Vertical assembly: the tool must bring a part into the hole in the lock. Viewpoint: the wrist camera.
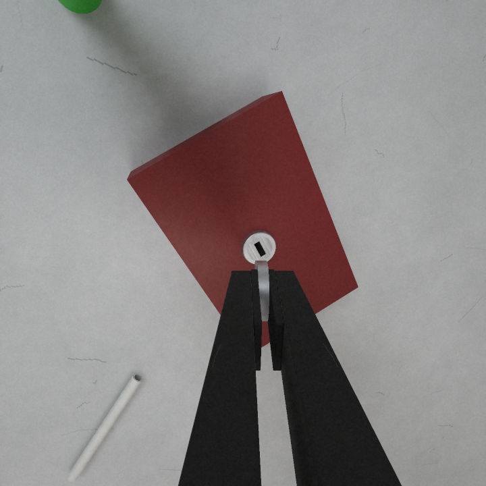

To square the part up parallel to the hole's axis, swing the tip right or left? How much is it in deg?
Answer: left, 15°
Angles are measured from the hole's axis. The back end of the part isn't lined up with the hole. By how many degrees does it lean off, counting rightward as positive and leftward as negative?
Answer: -15°
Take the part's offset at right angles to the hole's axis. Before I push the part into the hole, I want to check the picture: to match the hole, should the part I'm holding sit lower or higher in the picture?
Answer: higher
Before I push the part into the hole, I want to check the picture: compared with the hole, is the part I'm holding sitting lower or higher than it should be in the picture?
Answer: lower
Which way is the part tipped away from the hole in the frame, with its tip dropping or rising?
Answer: dropping
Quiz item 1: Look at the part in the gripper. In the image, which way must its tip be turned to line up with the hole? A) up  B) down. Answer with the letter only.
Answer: A
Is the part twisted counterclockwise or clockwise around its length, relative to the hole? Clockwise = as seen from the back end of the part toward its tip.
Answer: clockwise
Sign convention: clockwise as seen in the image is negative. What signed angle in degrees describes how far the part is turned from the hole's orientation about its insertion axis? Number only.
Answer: -29
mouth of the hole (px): (260, 249)
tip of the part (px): (257, 264)
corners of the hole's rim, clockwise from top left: (253, 244), (259, 241), (265, 253), (260, 256)
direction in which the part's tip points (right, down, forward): [0.00, -0.20, 0.98]
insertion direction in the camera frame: [-0.26, -0.34, 0.90]
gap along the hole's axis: 15.5 mm
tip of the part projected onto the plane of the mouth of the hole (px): (248, 252)
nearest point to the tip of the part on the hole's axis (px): (269, 260)
